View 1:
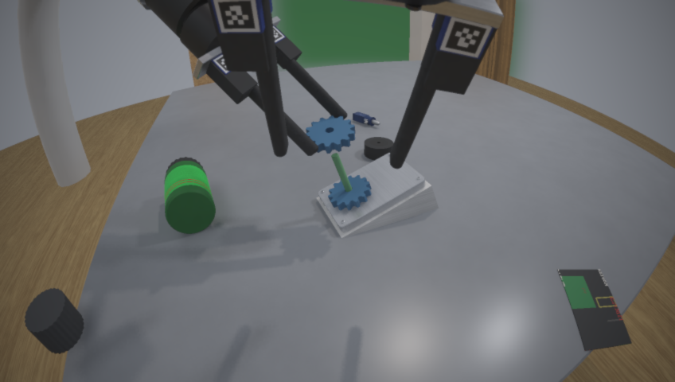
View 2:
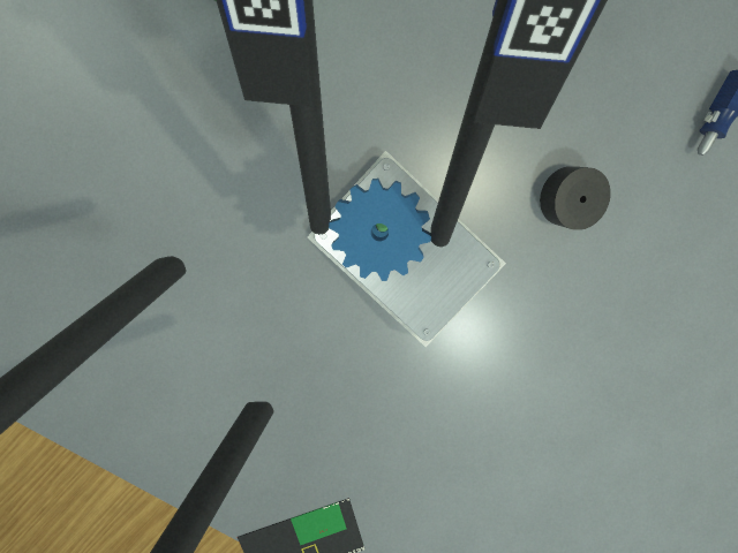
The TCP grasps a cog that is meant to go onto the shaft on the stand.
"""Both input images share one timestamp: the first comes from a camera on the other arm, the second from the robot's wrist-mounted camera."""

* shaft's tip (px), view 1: x=334, y=154
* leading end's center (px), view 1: x=330, y=137
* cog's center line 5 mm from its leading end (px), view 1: x=329, y=132
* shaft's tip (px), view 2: x=382, y=221
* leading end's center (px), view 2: x=380, y=228
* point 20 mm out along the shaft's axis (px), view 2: x=382, y=219
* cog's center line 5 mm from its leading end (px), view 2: x=380, y=231
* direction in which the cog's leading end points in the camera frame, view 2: [0.07, -0.31, 0.95]
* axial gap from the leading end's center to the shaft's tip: 20 mm
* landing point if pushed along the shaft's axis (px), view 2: x=380, y=230
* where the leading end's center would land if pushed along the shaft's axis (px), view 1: x=338, y=155

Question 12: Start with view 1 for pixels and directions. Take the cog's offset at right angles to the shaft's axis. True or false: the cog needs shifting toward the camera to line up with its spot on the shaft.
False

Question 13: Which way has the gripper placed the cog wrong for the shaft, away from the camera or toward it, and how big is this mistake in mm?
Toward the camera, 3 mm.

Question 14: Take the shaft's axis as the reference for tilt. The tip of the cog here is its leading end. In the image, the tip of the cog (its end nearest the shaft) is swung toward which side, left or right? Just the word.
left

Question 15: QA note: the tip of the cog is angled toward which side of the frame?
Left

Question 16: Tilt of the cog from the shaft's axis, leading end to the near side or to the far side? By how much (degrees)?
10 degrees to the far side

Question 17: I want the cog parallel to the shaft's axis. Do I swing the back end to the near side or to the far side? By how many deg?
10 degrees to the far side

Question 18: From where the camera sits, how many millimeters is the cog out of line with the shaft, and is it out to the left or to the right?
3 mm, to the right

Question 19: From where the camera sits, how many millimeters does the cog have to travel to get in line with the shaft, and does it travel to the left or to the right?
3 mm, to the left

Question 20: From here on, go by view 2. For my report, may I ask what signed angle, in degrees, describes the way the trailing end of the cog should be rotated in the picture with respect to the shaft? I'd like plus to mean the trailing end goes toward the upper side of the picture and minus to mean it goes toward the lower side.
+14°
